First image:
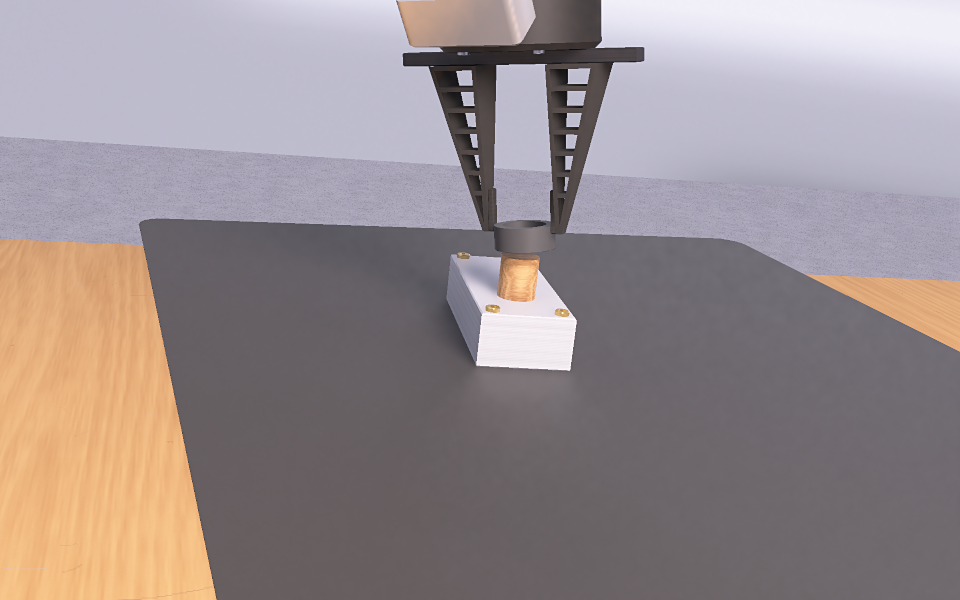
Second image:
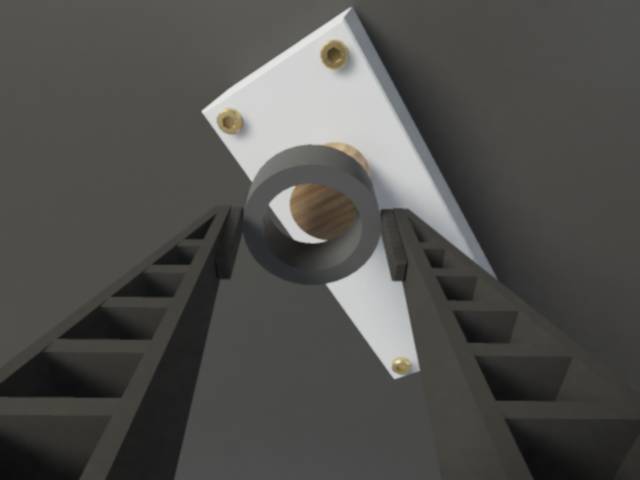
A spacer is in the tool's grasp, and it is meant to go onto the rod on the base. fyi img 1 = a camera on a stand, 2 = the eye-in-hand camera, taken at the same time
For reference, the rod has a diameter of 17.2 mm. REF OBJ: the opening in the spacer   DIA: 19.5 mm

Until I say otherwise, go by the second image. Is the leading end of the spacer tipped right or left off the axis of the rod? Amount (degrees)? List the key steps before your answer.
Leading end at (312, 204)
10 mm back along its center line: (312, 227)
If it were straight, that would be at (304, 227)
The difference has a component of 7.3 px right
At about 5.11 px/mm, that's 7.3 / 5.11 = 1.4 mm
Its tail end leans asin(1.4 / 10) = 8° that way, so its leading end points left
Answer: Left, 8°

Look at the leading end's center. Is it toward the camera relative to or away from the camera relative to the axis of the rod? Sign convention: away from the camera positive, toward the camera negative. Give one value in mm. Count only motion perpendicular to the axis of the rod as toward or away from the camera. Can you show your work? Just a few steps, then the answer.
The second image: leading end at (312, 204), rod at (327, 207)
The first image: leading end at (524, 248), rod at (520, 255)
Let g be the gap along the axis, d the offset away from the second image's camera, and s the offset to the right in the second image
s ≈ -3.3 mm
In the second image it looks 0.1 mm out along the axis: 0.47 g + 0.88 d + 0.03 s = 0.1
In the first image it looks 3.4 mm out along the axis: 0.97 g + 0.19 d + 0.13 s = 3.4
Solving: g = 4.4 mm, d = -2.1 mm
Answer: -2.1
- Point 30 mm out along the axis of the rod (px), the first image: (528, 189)
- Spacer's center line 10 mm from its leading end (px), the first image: (524, 226)
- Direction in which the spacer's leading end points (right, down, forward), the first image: [0.03, 0.98, 0.21]
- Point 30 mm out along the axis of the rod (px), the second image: (304, 288)
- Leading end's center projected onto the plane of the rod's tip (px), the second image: (315, 195)
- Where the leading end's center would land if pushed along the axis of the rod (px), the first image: (523, 257)

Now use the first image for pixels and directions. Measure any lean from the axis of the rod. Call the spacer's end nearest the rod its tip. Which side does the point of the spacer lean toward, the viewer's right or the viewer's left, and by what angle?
The viewer's right, 8°

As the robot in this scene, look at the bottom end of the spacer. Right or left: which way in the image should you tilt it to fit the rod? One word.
left

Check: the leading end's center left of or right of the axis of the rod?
Right

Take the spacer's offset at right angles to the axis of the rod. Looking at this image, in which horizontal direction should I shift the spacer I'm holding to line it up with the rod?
To the left.
